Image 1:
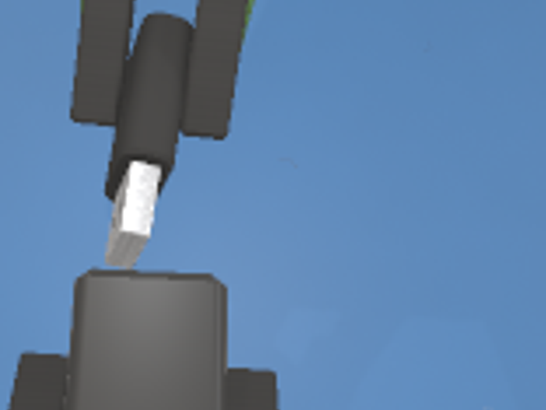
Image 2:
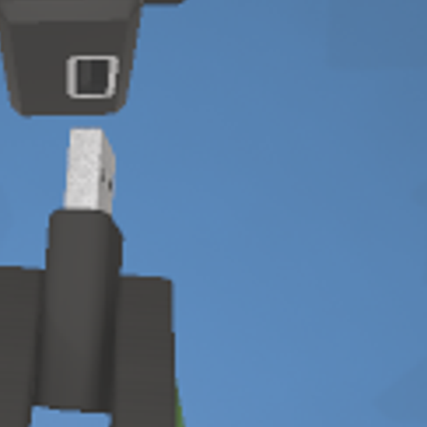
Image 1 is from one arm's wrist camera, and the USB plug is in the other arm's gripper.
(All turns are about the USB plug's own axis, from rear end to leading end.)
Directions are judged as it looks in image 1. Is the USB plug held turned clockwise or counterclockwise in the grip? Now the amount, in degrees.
clockwise, 12.0 degrees
